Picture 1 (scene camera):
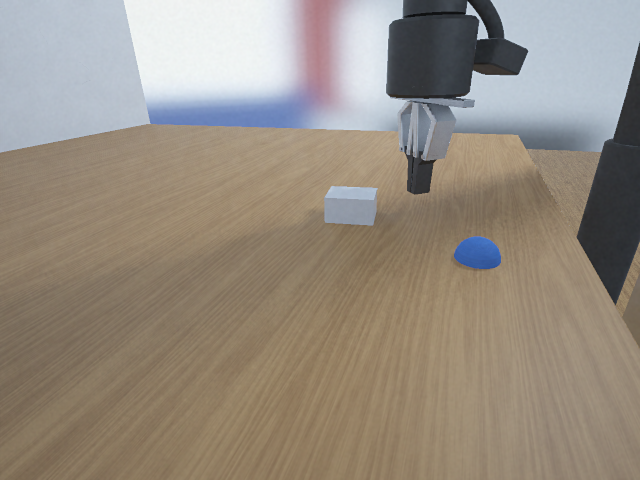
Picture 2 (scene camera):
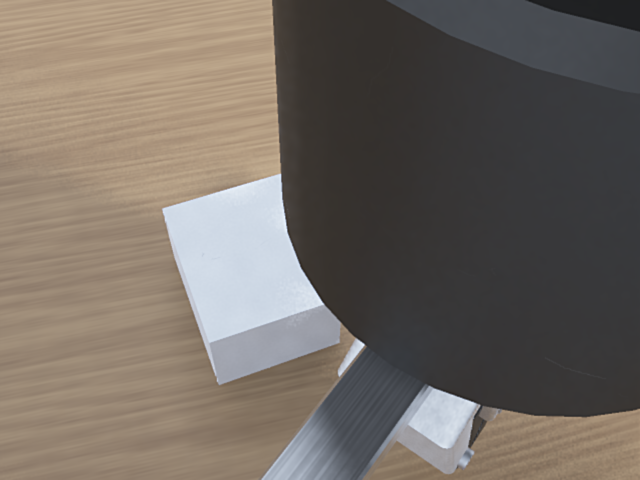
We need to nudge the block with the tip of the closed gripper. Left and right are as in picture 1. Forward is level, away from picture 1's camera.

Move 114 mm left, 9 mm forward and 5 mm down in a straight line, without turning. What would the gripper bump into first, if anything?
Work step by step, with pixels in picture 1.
Path of the gripper's tip: [418, 191] to [312, 196]
Height above the table: 21 mm to 17 mm
After 37 mm, a finger hits the block at [376, 188].
Answer: The block
